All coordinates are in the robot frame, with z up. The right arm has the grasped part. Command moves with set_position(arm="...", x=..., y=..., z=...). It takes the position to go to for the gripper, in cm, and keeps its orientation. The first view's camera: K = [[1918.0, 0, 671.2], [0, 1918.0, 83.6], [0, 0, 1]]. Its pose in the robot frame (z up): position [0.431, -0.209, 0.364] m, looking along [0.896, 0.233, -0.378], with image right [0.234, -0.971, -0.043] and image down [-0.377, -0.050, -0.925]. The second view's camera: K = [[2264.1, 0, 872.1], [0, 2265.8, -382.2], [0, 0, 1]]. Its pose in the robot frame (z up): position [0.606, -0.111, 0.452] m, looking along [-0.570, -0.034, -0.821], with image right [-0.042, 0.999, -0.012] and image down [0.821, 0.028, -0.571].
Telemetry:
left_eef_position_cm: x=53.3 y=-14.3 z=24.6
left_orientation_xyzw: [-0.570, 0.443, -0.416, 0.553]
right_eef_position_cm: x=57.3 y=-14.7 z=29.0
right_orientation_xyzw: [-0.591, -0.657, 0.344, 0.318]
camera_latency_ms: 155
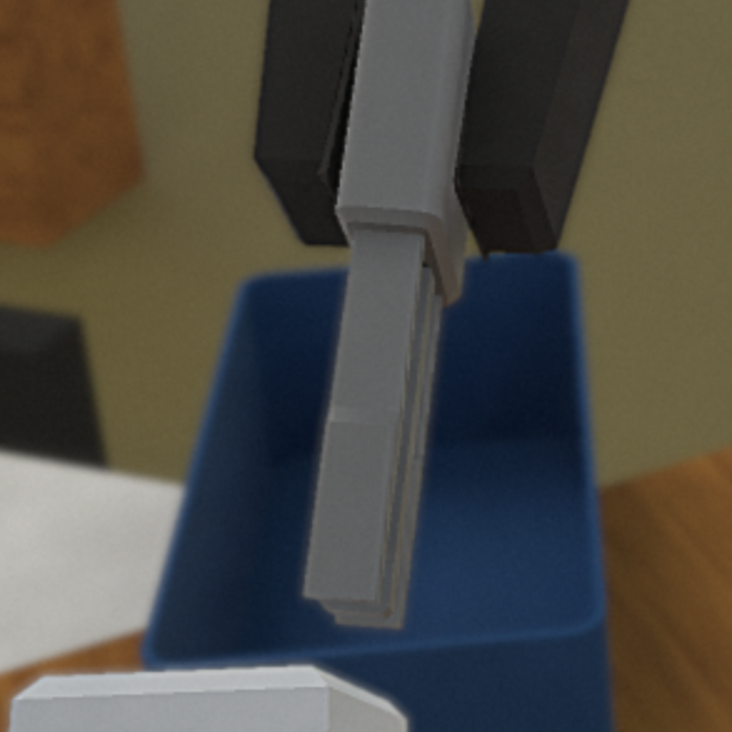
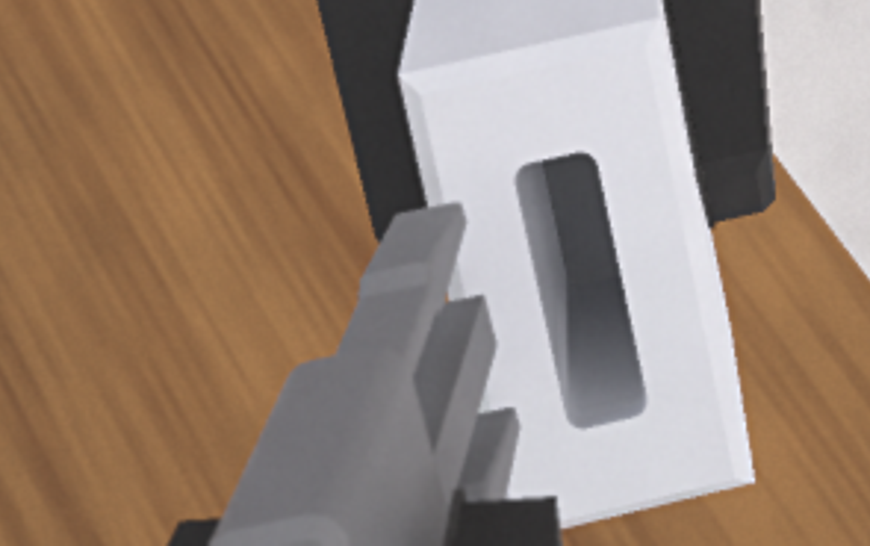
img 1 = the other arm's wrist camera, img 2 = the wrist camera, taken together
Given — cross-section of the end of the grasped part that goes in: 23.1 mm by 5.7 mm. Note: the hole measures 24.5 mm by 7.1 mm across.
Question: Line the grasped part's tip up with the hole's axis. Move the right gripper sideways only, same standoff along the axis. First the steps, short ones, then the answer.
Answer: Now at x=57.3 y=-14.7 z=29.0
Move by x=-0.1 y=1.0 z=-0.1
x: 57.3 - 0.1 = 57.2
y: -14.7 + 1.0 = -13.7
z: 29.0 - 0.1 = 28.9
So: set_position(arm="right", x=57.2, y=-13.7, z=28.9)
